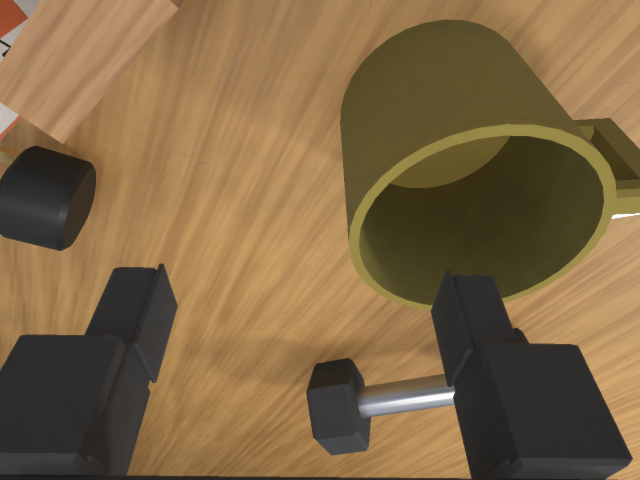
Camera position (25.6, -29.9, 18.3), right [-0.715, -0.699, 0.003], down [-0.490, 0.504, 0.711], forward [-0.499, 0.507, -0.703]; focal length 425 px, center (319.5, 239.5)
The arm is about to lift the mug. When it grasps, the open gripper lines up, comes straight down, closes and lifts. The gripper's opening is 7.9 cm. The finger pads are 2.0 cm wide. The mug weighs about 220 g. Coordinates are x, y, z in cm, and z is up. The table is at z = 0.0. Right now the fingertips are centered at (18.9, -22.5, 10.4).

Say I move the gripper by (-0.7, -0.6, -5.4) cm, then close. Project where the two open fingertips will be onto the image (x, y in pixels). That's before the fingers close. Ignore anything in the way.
(231, 175) and (434, 181)

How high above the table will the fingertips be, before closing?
5.0 cm

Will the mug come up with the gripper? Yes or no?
Yes
